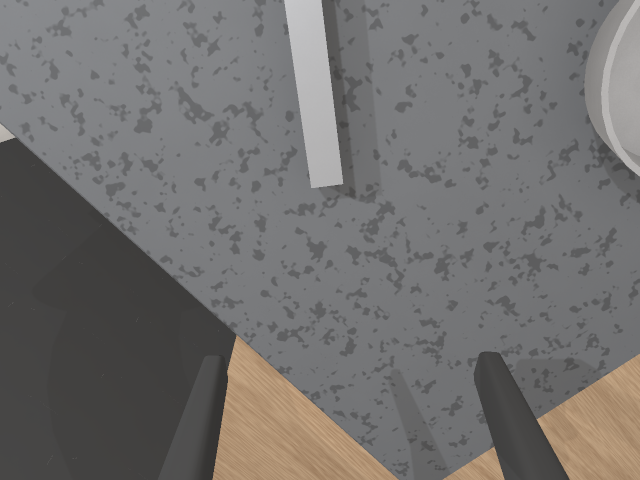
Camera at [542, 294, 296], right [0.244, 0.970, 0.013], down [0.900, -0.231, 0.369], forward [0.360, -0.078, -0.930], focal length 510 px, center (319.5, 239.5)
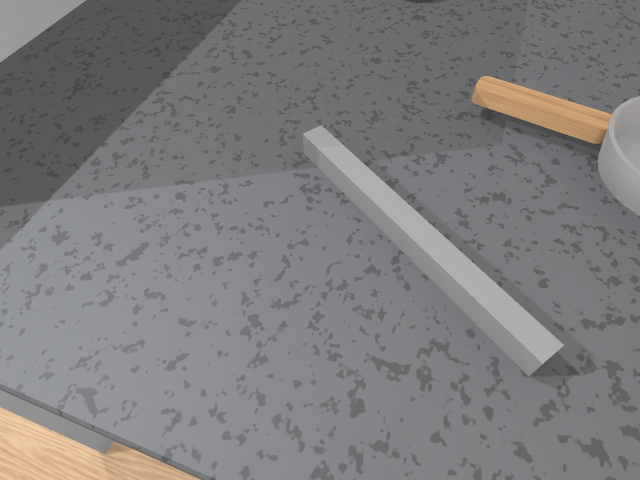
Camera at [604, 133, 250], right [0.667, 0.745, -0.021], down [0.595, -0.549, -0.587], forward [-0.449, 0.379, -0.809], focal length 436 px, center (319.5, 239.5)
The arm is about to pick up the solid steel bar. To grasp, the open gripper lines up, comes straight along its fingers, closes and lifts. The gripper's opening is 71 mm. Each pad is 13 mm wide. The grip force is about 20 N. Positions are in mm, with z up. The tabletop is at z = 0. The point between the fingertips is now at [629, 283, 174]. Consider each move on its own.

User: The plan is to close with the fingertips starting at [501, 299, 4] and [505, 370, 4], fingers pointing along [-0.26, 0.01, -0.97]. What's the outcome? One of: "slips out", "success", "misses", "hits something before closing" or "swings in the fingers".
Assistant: hits something before closing

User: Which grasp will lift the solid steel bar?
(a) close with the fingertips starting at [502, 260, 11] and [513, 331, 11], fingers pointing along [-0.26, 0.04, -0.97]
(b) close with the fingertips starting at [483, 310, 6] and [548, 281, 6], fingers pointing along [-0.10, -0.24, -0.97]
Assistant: (a)

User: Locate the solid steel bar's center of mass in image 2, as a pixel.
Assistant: [407, 229]

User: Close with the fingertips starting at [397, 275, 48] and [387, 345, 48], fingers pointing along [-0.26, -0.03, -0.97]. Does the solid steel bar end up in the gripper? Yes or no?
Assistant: No

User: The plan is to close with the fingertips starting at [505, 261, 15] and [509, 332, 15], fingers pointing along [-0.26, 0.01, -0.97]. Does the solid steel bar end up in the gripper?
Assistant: Yes.

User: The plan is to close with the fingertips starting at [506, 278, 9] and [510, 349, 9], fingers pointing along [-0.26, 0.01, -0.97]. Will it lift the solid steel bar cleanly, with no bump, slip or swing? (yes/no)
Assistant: yes
